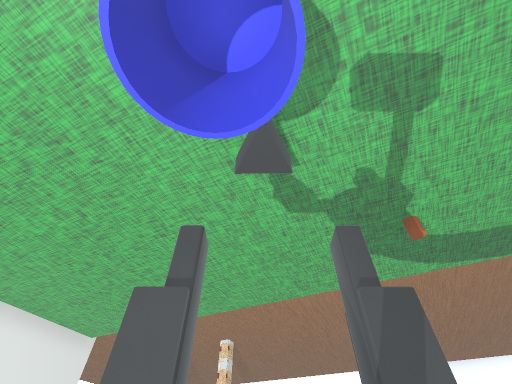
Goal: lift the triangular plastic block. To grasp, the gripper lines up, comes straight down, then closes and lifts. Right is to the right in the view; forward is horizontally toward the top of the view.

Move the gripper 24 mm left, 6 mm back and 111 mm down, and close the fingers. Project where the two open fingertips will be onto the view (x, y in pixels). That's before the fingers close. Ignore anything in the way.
(197, 137) and (276, 137)

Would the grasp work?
No

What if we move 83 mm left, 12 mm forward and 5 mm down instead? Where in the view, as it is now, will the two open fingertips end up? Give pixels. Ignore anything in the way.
(53, 214) and (181, 213)

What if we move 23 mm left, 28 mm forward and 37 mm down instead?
(170, 154) and (288, 154)

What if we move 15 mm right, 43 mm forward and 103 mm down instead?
(239, 86) and (334, 86)

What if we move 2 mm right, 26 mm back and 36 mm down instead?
(220, 217) and (316, 217)

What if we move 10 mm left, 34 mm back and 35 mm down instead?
(205, 225) and (299, 225)

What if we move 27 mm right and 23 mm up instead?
(255, 271) and (396, 271)

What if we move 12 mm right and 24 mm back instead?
(231, 258) and (344, 258)

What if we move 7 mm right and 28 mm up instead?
(212, 281) and (357, 281)
